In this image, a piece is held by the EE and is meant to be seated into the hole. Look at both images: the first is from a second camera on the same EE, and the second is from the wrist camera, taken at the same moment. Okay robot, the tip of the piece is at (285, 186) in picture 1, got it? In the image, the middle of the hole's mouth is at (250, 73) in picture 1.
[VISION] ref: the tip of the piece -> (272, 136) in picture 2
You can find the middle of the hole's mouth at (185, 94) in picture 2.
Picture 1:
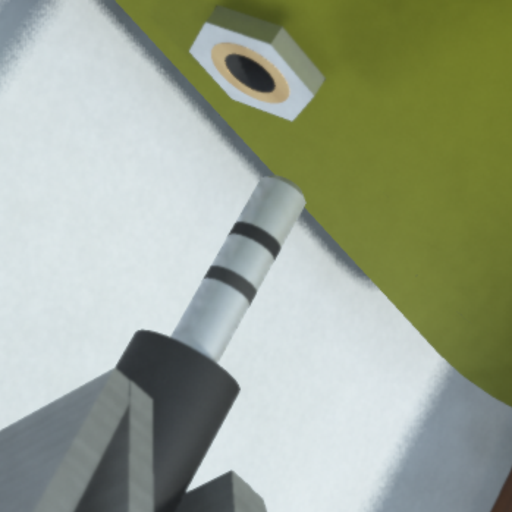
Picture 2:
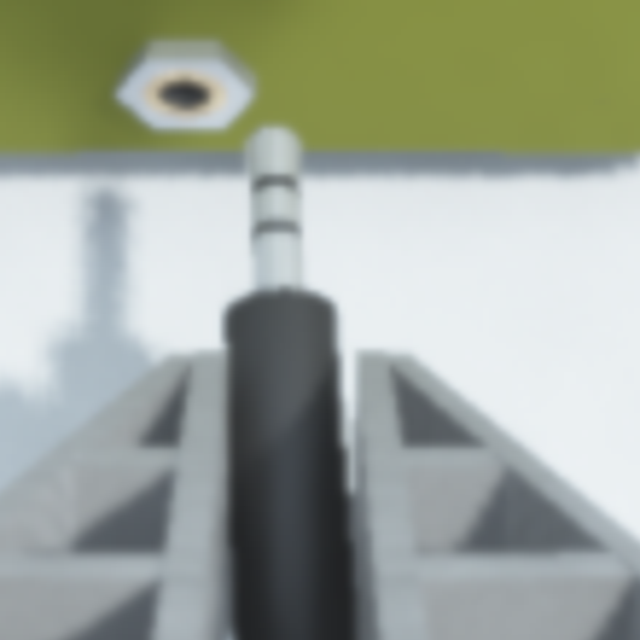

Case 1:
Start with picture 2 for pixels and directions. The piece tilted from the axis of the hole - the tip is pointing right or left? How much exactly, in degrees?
2 degrees left
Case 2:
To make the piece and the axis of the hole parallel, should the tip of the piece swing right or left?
Right
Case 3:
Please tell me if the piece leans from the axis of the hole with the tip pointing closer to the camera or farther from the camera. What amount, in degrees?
1 degree farther
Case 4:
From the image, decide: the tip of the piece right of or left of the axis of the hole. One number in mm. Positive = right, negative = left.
6.2
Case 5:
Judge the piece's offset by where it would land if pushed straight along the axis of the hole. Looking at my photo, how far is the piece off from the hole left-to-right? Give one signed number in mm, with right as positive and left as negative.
+6.2 mm
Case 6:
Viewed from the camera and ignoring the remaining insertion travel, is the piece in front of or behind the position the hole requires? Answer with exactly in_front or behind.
in_front
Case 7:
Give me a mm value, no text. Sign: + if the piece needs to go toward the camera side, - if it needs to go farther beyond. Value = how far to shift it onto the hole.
-1.9
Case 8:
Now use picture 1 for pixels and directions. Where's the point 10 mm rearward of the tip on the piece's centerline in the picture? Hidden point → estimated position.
(216, 310)
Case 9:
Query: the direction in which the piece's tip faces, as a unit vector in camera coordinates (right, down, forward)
[0.47, -0.80, 0.36]
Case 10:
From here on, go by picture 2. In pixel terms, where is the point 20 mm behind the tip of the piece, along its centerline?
(284, 397)
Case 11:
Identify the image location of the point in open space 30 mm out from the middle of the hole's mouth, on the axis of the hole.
(171, 486)
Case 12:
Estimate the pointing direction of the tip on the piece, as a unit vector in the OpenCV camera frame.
[-0.04, -0.86, 0.51]
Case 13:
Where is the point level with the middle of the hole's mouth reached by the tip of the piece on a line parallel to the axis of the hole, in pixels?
(272, 81)
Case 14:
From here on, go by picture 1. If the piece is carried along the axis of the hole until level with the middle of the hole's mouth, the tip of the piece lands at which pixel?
(318, 133)
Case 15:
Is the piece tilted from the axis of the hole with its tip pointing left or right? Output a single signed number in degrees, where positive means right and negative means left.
-3
